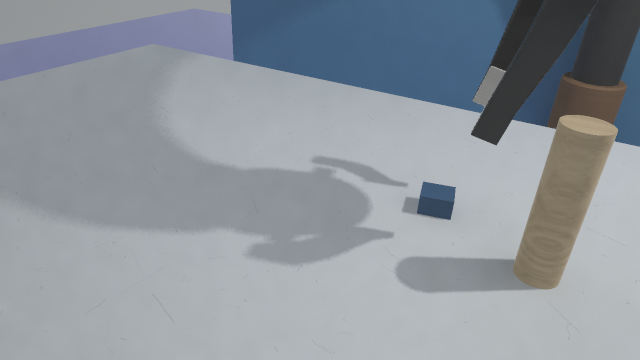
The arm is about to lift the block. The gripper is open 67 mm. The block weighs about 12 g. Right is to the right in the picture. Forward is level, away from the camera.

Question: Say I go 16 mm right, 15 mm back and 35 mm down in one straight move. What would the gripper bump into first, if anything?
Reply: The cylinder
